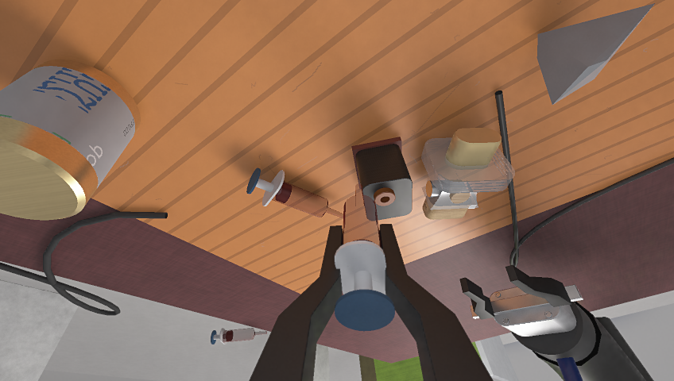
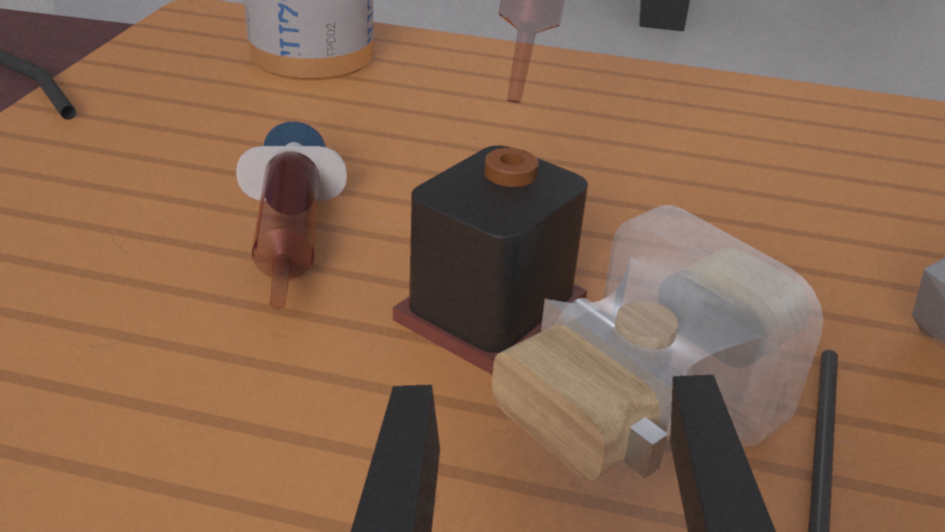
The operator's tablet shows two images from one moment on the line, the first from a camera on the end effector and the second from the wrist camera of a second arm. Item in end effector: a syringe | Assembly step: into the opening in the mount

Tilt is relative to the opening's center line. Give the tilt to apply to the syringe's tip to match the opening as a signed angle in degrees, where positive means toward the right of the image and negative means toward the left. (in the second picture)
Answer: +6°
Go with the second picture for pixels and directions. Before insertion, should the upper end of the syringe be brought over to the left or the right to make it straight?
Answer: left
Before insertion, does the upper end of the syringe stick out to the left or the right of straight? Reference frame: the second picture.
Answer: right
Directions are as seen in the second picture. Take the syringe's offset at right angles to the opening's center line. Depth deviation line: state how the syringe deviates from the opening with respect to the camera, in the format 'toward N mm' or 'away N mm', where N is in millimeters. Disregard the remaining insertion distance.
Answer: away 24.6 mm
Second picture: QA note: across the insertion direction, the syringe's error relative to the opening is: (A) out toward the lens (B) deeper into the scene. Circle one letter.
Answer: B
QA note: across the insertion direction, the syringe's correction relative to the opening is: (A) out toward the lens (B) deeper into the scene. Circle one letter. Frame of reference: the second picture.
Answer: A
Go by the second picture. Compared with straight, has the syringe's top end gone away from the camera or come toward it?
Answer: Away
